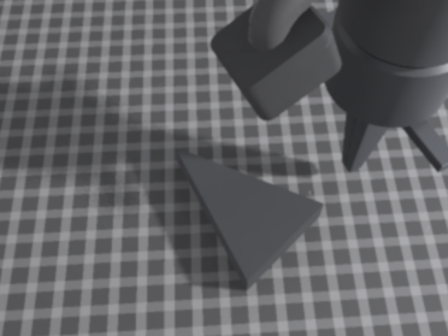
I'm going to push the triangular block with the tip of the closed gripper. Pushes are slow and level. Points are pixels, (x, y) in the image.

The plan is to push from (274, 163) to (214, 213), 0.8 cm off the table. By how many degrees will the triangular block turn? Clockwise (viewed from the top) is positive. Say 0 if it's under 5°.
-40
